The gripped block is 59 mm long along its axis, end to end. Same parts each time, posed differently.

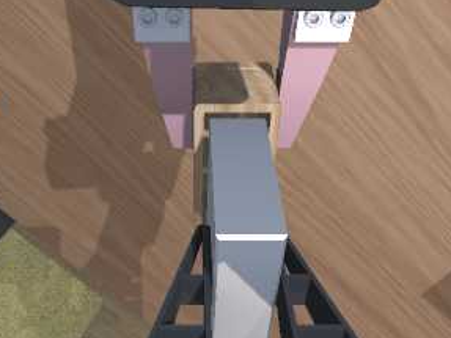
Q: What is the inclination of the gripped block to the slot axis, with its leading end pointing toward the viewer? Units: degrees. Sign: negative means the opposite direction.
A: 0
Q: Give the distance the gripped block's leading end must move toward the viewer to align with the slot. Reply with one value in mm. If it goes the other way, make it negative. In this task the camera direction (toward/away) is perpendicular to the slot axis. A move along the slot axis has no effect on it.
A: 0.0
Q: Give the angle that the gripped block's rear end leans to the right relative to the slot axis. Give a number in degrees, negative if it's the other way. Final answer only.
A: 0

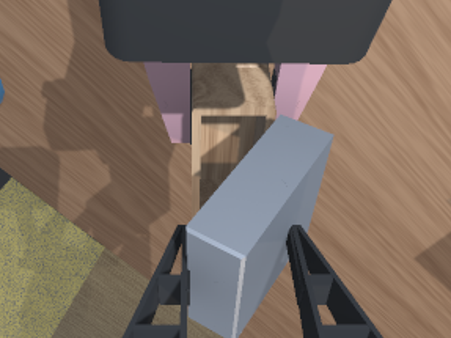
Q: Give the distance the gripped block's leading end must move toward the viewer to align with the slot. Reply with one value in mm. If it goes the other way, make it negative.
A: -3.7
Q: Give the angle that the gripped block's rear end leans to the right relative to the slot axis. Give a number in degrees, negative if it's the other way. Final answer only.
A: -33

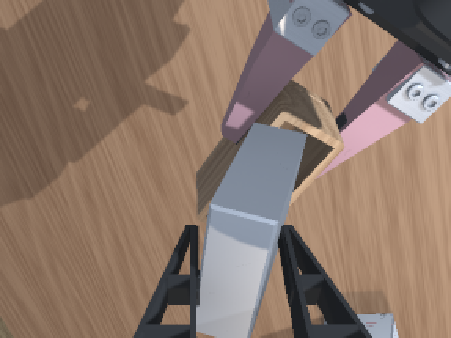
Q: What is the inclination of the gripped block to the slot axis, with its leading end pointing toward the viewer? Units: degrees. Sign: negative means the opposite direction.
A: -13
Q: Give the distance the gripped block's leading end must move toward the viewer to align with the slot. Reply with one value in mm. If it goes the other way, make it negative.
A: -4.2
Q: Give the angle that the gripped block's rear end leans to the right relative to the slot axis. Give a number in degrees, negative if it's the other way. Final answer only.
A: -15
